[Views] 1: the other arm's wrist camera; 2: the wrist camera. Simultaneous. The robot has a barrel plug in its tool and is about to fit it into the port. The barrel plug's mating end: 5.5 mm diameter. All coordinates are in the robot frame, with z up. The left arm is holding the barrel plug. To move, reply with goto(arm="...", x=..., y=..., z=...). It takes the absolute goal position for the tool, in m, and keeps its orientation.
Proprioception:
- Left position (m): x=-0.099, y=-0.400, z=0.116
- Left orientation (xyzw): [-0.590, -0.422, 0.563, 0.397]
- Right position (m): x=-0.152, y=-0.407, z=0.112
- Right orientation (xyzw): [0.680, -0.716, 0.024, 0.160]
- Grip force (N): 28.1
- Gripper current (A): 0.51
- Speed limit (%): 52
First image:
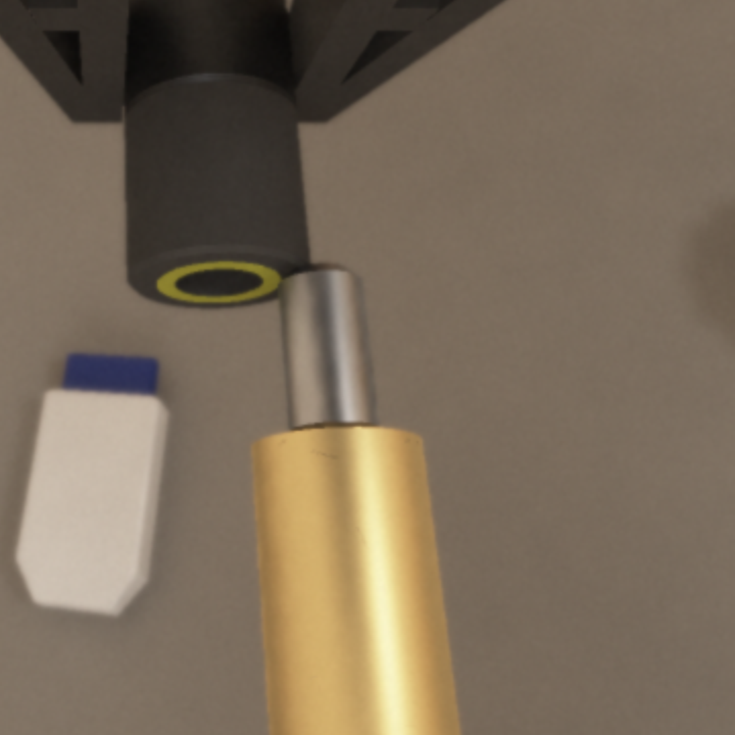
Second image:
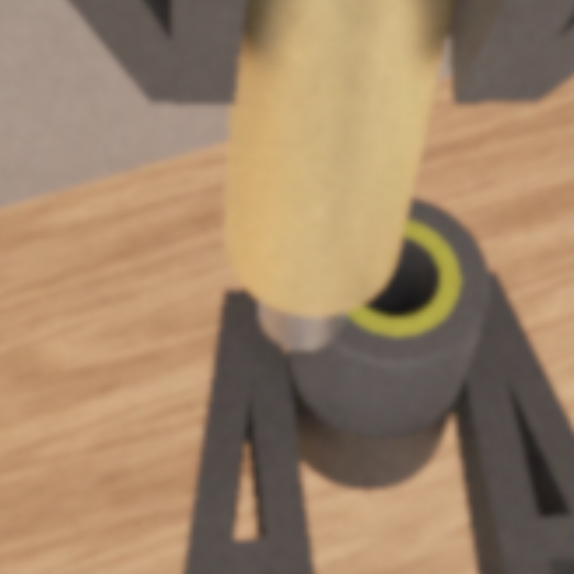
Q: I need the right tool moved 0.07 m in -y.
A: goto(arm="right", x=-0.152, y=-0.477, z=0.112)
